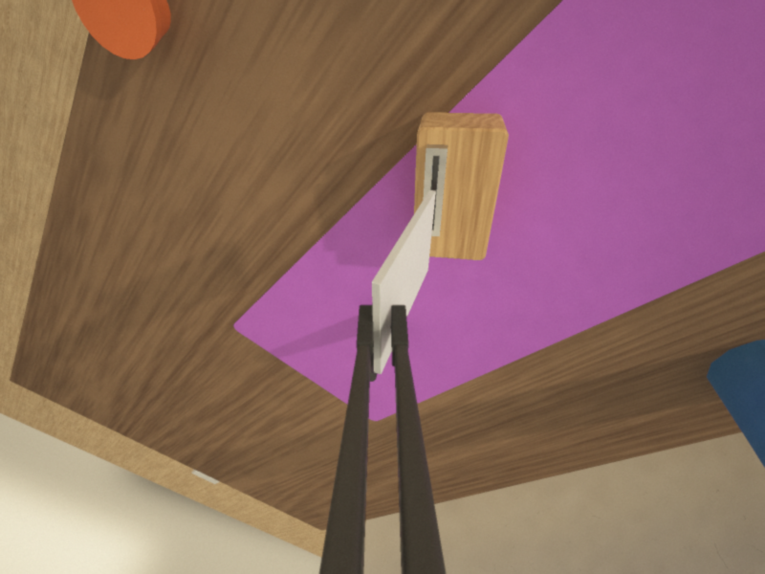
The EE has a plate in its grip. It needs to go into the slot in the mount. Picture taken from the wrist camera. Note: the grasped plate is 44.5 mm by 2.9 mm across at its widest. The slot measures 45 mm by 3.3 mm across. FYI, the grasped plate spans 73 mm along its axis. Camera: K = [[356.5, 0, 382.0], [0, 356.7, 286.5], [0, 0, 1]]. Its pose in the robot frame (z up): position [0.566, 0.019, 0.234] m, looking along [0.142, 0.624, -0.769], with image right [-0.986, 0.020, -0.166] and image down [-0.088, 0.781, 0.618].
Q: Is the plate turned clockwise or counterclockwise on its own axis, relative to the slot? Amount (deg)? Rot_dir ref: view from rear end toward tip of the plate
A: 1° clockwise

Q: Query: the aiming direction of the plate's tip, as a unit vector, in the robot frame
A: [-0.18, 0.00, -0.98]

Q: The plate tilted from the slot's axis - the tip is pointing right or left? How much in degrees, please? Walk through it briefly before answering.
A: Tip at (428, 232)
50 mm back along its center line: (397, 294)
If it were straight, that would be at (420, 297)
The difference has a component of 23.4 px left
At about 2.57 px/mm, that's 23.4 / 2.57 = 9.1 mm
Its rear end leans asin(9.1 / 50) = 10° that way, so its tip points right
Answer: 10° right

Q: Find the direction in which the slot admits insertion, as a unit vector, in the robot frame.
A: [0.00, 0.00, -1.00]

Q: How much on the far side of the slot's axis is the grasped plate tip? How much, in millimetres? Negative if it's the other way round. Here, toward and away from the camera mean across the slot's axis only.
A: +2.7

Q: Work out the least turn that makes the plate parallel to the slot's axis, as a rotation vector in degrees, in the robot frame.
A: [0, -11, 0]

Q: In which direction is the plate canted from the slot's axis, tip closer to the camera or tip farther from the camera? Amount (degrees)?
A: 1° closer

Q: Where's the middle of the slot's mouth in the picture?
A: (433, 195)

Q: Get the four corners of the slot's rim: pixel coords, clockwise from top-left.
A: (433, 155), (439, 156), (433, 230), (428, 230)

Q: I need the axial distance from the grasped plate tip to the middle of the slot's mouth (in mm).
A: 37.8

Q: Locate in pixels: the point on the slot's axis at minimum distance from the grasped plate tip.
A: (429, 228)

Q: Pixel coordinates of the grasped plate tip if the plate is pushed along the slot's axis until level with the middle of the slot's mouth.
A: (433, 200)

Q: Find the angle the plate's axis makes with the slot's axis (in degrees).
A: 11
